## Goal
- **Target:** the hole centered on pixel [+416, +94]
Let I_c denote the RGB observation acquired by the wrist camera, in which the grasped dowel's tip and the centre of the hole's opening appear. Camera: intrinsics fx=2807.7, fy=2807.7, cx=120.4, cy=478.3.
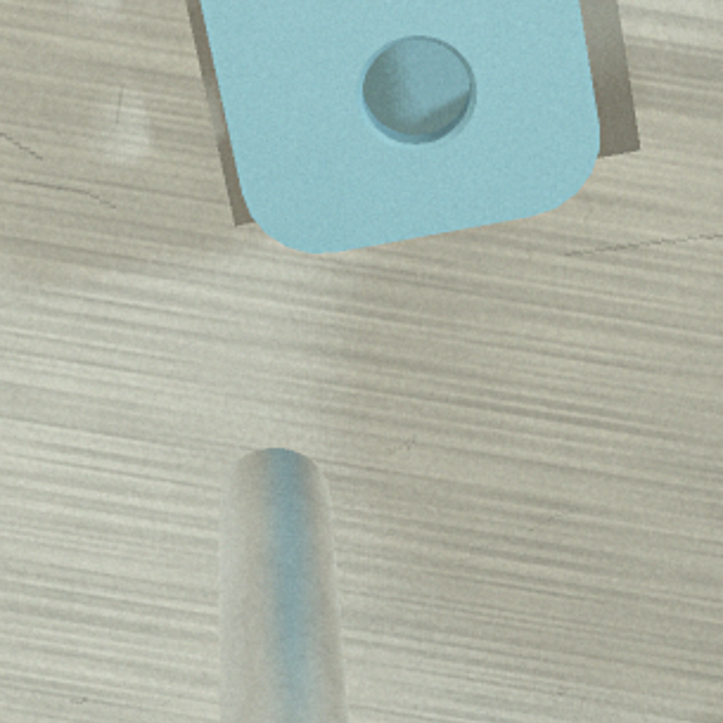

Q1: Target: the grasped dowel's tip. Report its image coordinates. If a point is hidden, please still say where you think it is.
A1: (274, 494)
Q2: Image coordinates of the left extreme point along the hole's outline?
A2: (362, 93)
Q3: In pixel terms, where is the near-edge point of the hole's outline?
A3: (418, 41)
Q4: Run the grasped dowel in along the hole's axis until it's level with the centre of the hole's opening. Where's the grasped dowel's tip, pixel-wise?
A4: (283, 381)
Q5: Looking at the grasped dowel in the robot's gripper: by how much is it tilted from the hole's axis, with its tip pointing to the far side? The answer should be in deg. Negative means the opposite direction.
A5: +1
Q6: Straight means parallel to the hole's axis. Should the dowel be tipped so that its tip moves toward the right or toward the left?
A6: Its tip should move toward the right.
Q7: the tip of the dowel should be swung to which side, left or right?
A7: right
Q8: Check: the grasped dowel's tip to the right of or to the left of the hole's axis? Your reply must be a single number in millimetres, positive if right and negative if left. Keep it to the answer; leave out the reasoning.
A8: -12
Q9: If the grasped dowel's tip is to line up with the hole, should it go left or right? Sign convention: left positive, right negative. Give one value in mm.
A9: -12
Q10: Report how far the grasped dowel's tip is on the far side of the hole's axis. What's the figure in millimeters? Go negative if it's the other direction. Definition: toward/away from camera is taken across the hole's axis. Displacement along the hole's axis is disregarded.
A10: +29
